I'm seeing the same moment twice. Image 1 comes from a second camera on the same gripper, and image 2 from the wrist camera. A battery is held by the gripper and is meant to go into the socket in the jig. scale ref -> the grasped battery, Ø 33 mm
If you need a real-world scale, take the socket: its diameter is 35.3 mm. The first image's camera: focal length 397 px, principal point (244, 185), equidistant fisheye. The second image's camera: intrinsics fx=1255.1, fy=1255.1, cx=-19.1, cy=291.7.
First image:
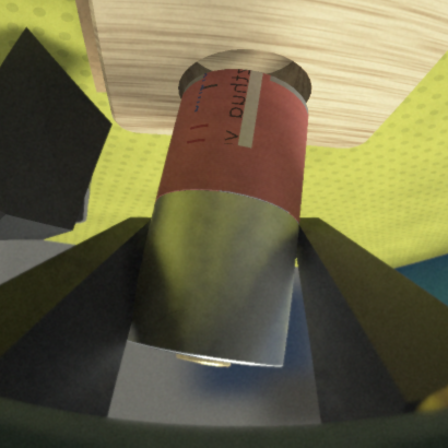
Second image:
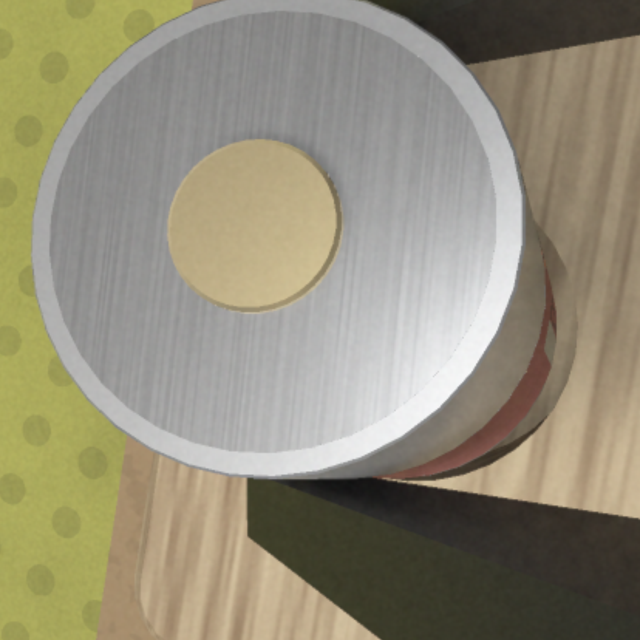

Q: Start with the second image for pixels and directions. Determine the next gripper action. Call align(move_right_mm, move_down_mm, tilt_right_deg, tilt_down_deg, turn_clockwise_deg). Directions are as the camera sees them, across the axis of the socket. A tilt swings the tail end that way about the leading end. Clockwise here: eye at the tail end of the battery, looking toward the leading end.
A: align(0.6, 0.1, -2, 8, 0)
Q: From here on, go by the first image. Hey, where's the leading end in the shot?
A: (244, 109)
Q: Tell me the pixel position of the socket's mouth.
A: (245, 92)
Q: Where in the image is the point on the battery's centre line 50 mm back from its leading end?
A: (211, 305)
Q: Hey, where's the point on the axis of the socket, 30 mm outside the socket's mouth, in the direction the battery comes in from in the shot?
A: (245, 200)
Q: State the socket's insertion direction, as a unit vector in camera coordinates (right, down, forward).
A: [0.00, -0.93, 0.37]
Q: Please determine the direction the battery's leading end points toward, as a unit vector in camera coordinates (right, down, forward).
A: [0.14, -0.91, 0.40]
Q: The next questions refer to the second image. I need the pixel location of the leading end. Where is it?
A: (391, 326)
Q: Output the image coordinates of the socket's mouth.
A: (405, 324)
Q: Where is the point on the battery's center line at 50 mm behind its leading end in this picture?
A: (291, 254)
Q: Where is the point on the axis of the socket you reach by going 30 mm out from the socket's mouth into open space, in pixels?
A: (346, 337)
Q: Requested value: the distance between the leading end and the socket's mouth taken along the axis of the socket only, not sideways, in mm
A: 4.9 mm
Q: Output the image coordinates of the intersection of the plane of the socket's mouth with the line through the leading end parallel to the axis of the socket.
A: (399, 324)
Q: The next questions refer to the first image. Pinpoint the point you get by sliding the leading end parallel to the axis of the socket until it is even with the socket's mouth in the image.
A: (244, 94)
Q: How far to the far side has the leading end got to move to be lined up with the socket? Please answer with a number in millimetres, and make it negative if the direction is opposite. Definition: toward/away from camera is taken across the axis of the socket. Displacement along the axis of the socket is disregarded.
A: -0.6
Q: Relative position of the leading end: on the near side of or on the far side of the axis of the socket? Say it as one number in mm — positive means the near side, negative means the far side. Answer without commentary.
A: -0.6
